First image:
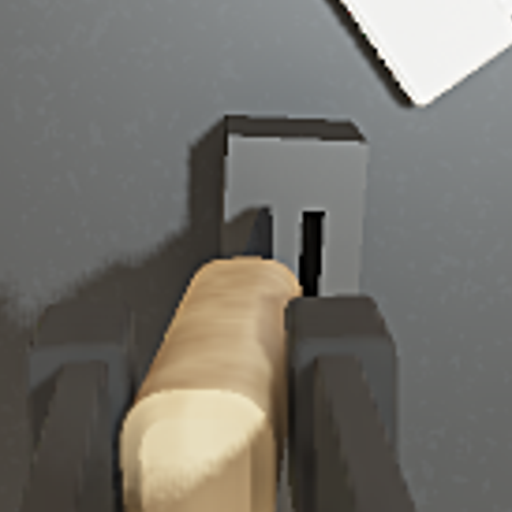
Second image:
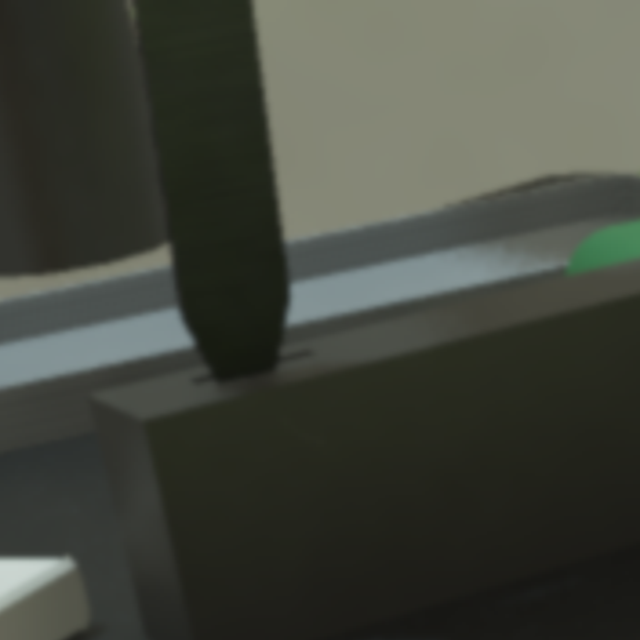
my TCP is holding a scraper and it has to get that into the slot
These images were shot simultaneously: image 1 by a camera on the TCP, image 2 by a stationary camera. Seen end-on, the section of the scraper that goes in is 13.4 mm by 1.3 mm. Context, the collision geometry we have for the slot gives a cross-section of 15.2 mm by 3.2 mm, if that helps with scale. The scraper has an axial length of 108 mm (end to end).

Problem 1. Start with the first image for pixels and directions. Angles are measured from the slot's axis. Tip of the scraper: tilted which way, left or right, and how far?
6° to the right

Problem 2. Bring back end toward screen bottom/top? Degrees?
Toward screen top, 2°

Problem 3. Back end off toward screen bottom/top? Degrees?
Toward screen bottom, 2°

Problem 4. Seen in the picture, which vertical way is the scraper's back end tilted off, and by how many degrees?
Down, 2°

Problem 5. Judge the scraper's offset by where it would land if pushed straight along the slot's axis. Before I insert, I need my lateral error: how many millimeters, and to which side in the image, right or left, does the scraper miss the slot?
5.9 mm, left

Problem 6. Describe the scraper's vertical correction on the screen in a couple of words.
Move it down

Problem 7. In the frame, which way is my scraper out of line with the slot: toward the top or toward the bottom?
top

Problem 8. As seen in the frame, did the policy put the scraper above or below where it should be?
Above

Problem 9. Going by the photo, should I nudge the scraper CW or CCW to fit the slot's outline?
Nudge it 4° CW.
